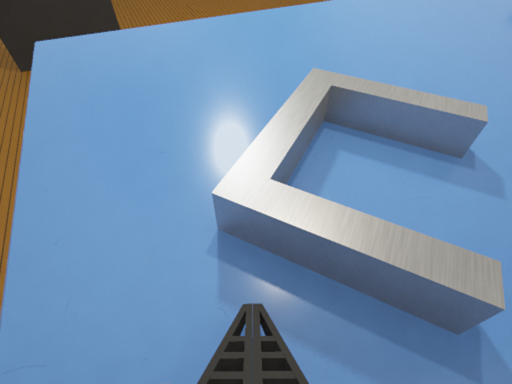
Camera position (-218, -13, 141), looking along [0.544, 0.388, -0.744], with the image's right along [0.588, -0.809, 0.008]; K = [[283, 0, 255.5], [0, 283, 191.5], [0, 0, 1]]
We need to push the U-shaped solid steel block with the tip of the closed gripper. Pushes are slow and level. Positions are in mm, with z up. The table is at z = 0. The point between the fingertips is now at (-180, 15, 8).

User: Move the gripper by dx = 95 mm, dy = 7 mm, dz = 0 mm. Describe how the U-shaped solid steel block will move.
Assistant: It slides along with almost no turn.

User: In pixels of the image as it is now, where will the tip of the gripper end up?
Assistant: (331, 182)

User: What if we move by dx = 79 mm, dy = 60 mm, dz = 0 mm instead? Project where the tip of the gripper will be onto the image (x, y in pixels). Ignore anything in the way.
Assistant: (251, 163)

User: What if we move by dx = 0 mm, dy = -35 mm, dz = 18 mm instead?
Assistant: (329, 348)

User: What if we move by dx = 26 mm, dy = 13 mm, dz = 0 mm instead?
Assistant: (262, 252)

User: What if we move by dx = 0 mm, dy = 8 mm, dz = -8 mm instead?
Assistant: (239, 304)
